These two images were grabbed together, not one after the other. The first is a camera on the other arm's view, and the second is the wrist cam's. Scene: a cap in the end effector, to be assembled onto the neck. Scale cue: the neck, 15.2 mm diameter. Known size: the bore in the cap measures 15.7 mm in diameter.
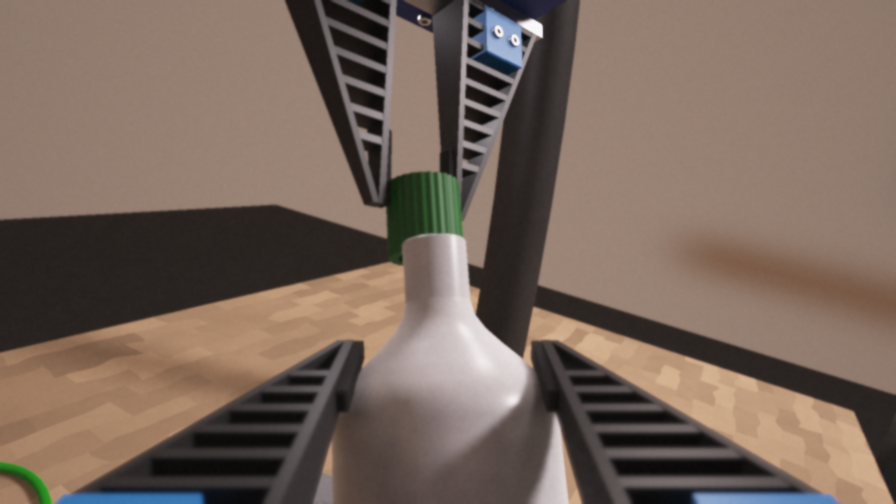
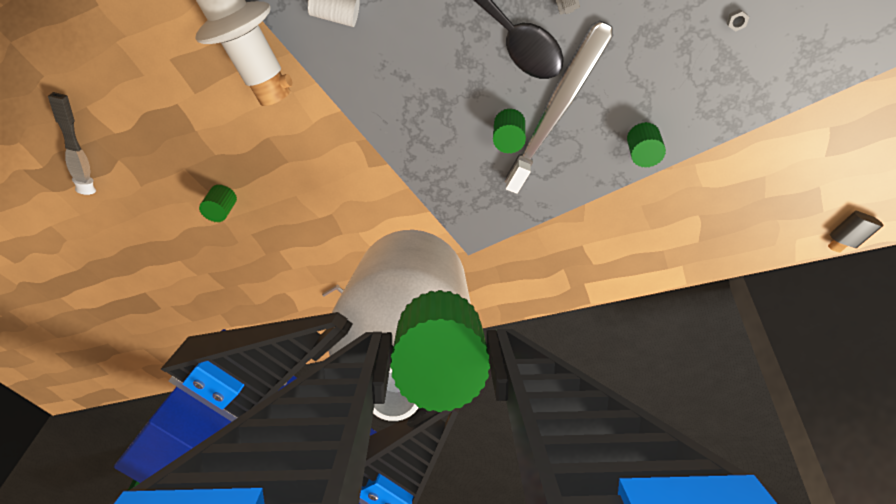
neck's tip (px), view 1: (433, 242)
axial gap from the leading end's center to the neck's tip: 0.0020 m
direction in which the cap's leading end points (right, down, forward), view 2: [-0.02, -0.22, 0.98]
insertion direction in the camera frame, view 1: [0.07, 0.96, -0.26]

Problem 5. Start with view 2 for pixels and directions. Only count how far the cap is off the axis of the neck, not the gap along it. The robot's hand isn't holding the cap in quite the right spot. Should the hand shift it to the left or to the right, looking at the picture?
It should shift it to the left.
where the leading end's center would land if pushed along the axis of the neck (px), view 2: (439, 327)
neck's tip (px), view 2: (392, 395)
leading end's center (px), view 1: (426, 257)
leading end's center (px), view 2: (439, 330)
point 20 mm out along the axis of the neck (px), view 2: (386, 436)
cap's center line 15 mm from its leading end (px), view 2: (440, 354)
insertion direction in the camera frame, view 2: [-0.02, -0.22, 0.98]

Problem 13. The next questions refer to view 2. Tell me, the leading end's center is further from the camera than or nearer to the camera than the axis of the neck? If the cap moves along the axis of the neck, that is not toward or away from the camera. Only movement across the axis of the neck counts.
nearer
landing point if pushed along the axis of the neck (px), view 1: (426, 264)
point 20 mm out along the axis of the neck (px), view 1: (428, 165)

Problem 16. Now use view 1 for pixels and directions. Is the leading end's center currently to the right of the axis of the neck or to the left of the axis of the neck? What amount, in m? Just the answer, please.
left, 0.0021 m

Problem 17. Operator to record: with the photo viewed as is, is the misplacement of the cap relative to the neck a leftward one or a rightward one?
Leftward
